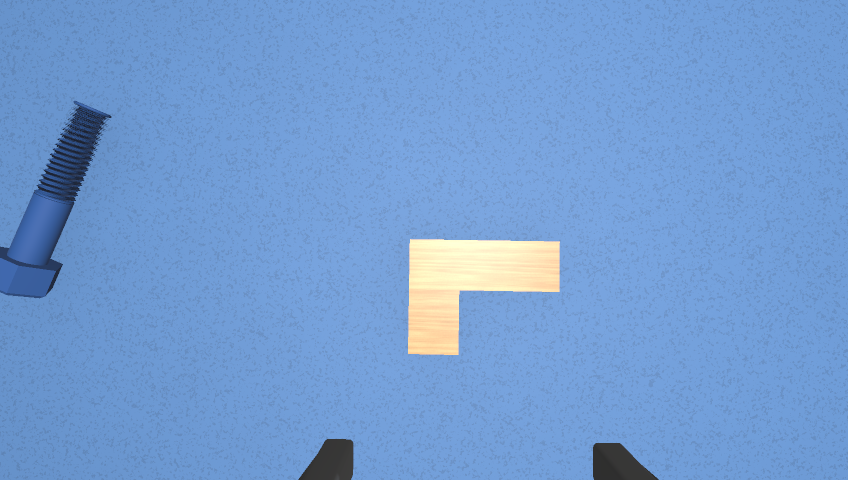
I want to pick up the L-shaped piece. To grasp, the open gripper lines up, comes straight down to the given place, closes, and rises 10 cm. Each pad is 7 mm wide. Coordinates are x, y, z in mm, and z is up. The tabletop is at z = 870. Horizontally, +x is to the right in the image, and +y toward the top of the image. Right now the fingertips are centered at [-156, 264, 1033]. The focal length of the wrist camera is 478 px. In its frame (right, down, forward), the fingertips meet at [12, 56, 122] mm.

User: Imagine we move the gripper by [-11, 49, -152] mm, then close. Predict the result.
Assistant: A finger hits the L-shaped piece on the way in.

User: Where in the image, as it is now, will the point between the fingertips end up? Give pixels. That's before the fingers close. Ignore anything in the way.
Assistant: [432, 257]
